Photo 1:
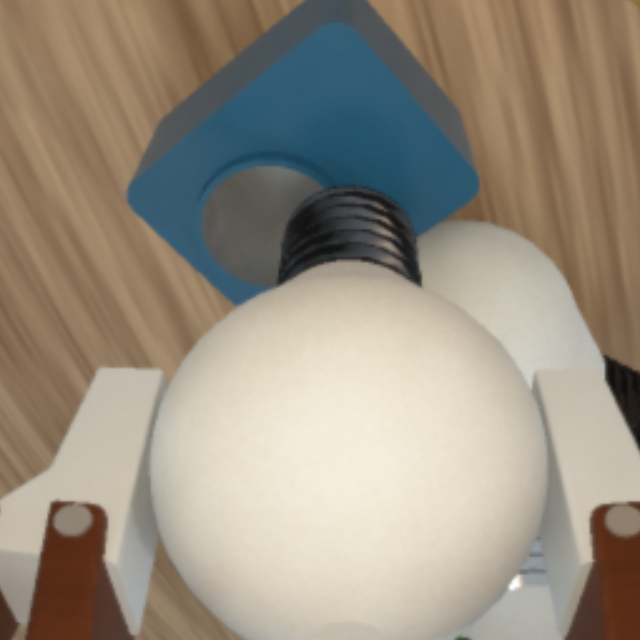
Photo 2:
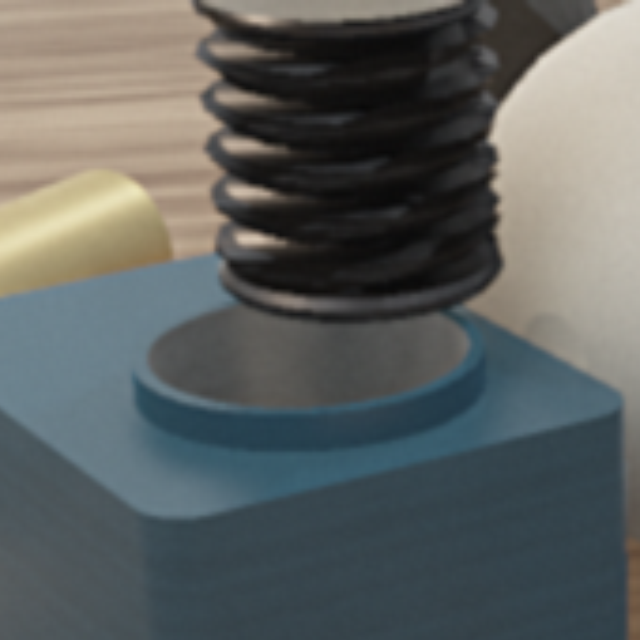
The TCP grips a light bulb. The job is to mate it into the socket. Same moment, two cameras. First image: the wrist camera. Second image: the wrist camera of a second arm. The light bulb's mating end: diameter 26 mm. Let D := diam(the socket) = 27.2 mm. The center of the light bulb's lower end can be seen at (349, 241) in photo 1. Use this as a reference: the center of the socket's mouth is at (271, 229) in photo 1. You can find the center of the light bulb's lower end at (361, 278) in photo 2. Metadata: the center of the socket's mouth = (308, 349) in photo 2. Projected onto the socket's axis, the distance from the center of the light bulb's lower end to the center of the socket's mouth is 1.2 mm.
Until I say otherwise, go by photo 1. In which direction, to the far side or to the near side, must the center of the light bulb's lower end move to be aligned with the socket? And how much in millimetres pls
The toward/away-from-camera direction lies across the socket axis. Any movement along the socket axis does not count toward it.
1 mm to the near side
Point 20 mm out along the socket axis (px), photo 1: (262, 290)
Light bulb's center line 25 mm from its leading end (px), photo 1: (349, 322)
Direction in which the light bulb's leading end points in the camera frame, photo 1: [0.00, -0.48, 0.88]
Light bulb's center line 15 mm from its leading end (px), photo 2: (350, 109)
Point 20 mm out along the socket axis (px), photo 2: (291, 115)
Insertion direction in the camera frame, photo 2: [0.01, 0.86, 0.51]
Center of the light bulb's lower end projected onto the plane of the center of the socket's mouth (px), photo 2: (362, 291)
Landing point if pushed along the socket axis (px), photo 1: (349, 237)

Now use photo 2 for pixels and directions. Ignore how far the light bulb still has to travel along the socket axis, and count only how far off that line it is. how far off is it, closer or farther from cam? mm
farther, 14 mm

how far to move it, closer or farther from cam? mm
closer, 14 mm
